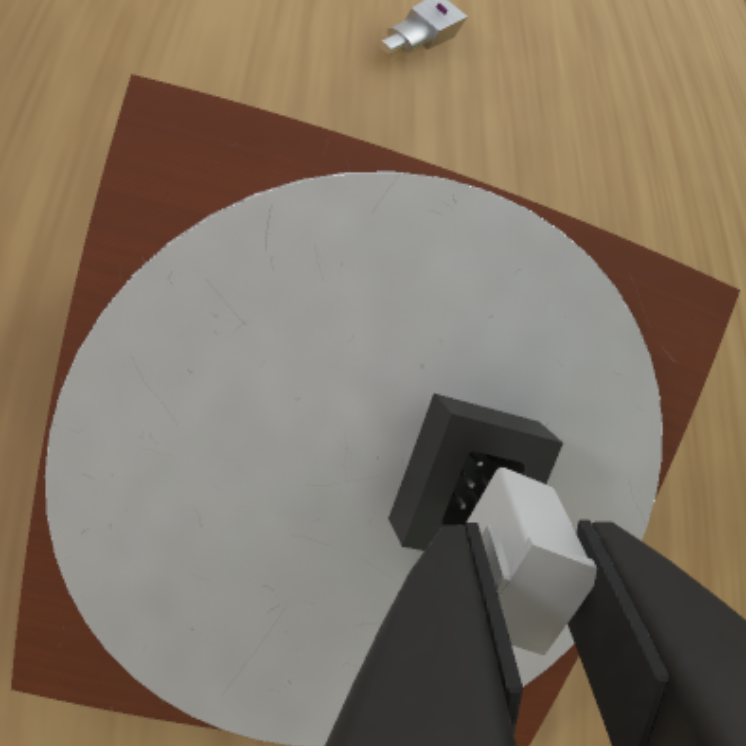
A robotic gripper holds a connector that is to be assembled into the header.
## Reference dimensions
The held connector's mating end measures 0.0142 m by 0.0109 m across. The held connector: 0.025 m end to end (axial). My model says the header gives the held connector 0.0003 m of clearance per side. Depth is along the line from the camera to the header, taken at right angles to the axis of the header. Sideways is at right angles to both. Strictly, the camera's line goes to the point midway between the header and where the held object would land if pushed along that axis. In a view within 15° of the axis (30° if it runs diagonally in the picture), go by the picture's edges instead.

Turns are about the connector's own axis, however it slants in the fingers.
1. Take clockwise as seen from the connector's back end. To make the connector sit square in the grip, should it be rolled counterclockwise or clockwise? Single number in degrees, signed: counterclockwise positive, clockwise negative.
24
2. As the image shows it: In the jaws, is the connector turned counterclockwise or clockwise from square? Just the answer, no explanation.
clockwise
